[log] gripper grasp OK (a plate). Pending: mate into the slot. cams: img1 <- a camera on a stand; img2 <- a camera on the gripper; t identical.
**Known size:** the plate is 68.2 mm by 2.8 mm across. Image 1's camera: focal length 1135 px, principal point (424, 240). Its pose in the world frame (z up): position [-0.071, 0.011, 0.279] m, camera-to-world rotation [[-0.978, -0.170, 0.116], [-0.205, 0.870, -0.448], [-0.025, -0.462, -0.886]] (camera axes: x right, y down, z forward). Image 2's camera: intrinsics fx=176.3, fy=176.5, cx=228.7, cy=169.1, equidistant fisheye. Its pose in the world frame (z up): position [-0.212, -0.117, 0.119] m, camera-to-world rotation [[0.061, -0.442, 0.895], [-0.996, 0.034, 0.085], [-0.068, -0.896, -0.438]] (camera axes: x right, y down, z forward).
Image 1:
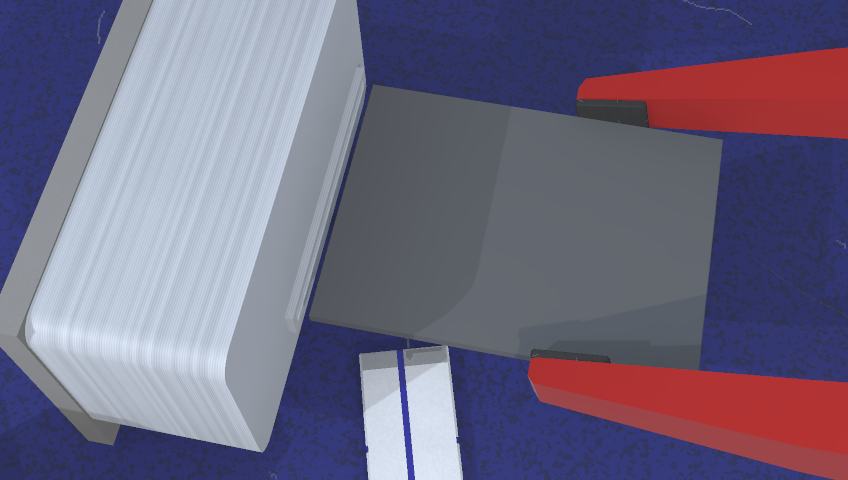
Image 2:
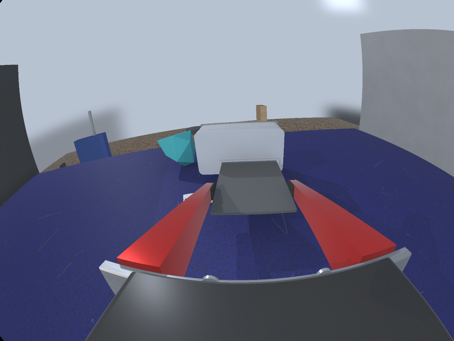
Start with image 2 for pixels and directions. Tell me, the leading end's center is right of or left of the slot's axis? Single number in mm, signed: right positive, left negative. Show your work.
Leading end at (249, 163), slot at (249, 162)
Gap along the axis ≈ 2.7 mm
Pushed straight in, it lands at (249, 162)
Its miss has a component of 0.0 px left
Scale that way ≈ 0.81 px/mm
Offset = 0.0 / 0.81 = 0.0 mm
Answer: 0.0

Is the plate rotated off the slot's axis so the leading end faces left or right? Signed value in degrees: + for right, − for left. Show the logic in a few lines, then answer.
Leading end at (249, 163)
50 mm back along its center line: (251, 184)
If it were straight, that would be at (251, 185)
The difference has a component of 0.0 px right
At about 1.03 px/mm, that's 0.0 / 1.03 = 0.0 mm
Its tail end leans asin(0.0 / 50) = 0° that way
Answer: 0
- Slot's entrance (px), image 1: (332, 194)
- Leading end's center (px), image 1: (342, 196)
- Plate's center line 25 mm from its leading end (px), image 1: (439, 213)
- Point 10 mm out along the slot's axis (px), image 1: (370, 201)
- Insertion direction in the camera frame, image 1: [-0.98, -0.17, 0.12]
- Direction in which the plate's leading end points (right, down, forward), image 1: [-0.98, -0.17, 0.12]
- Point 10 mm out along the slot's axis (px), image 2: (249, 166)
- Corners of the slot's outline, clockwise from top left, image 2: (221, 162), (276, 160), (276, 163), (221, 165)
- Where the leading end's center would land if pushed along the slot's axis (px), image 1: (332, 194)
